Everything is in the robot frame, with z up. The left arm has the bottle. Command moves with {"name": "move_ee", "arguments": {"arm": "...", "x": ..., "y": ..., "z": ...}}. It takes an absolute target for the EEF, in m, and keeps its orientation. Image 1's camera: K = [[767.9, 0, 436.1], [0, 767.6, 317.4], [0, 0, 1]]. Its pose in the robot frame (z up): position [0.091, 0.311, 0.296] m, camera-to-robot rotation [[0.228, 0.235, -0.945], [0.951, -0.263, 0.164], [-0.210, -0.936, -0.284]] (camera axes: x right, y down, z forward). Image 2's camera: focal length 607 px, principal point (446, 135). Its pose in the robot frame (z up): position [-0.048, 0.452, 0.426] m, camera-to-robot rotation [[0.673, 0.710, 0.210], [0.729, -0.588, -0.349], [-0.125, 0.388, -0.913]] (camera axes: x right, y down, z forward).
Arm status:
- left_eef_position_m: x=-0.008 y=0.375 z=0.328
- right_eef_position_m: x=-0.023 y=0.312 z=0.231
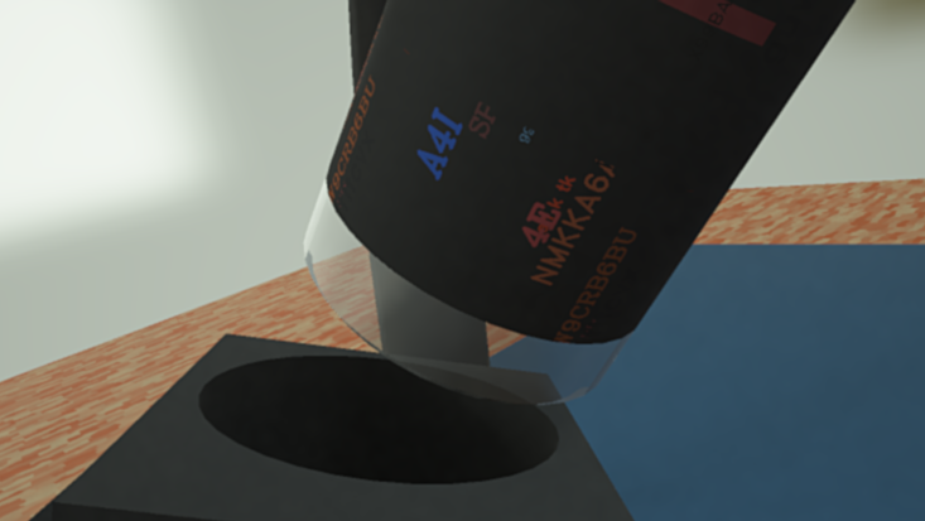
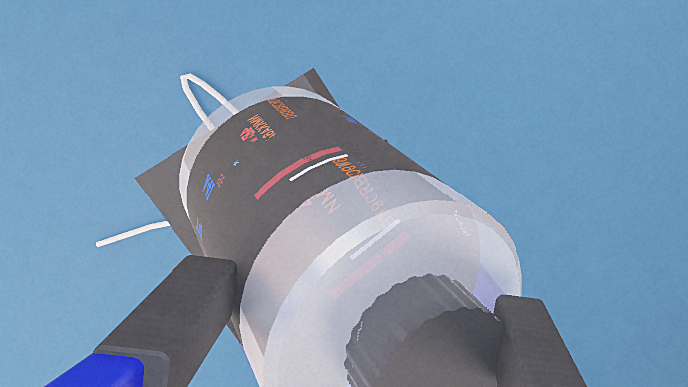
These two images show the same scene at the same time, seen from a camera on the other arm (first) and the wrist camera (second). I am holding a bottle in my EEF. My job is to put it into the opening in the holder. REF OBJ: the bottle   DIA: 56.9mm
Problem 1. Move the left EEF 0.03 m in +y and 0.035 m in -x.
{"name": "move_ee", "arguments": {"arm": "left", "x": -0.043, "y": 0.405, "z": 0.328}}
